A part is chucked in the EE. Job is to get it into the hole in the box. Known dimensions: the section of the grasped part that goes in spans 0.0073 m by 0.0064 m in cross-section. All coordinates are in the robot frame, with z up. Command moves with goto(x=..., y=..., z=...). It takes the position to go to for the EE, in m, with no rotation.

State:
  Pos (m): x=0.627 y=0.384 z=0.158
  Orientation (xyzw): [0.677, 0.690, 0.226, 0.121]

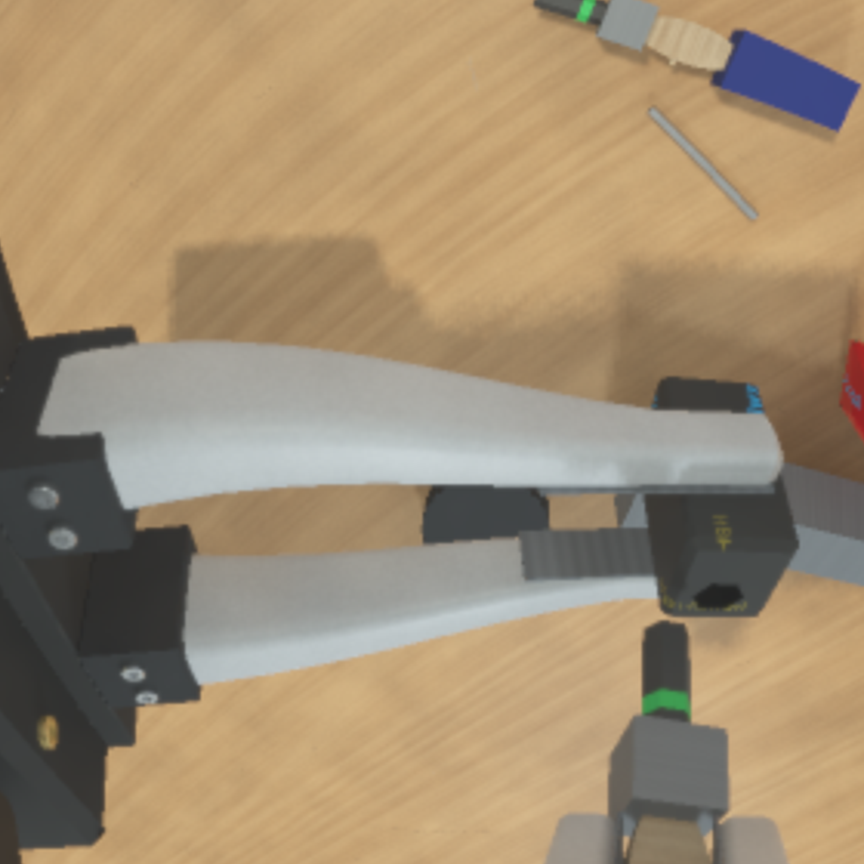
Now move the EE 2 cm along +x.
goto(x=0.647, y=0.384, z=0.158)
